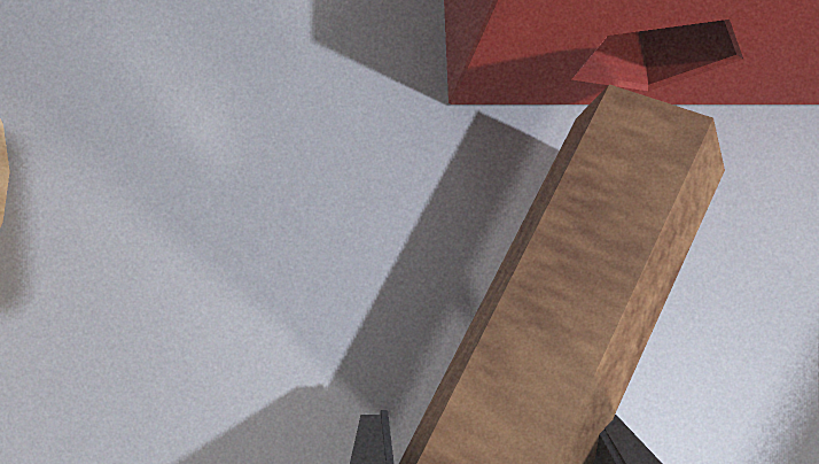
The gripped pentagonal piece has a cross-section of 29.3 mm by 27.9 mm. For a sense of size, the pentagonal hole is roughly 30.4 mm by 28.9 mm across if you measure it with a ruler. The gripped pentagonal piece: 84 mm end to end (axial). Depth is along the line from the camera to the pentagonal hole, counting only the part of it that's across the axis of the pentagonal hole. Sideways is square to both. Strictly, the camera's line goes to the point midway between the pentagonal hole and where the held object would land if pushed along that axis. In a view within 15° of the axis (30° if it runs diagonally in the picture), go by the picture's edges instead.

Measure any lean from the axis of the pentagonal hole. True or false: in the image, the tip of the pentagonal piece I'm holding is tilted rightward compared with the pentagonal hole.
True

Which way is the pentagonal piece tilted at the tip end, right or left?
Right

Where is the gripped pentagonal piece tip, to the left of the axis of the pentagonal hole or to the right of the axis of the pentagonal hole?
Left

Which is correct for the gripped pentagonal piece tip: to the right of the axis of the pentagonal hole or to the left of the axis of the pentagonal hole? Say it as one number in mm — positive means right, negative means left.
-2.9

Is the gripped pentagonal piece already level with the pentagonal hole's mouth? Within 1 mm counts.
No
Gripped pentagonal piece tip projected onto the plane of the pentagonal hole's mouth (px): (641, 58)
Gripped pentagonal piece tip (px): (650, 132)
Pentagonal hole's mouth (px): (657, 59)

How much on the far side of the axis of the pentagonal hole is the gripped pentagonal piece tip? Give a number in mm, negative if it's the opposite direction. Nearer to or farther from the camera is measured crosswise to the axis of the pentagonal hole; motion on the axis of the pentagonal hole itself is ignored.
-1.8

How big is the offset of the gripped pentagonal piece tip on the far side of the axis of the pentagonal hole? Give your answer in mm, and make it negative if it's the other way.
-1.8
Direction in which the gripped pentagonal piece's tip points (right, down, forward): [0.50, -0.84, 0.21]
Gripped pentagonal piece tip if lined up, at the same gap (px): (667, 132)
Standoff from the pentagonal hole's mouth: 15.5 mm
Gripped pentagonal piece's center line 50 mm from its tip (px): (538, 363)
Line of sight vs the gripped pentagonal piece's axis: 62.7°
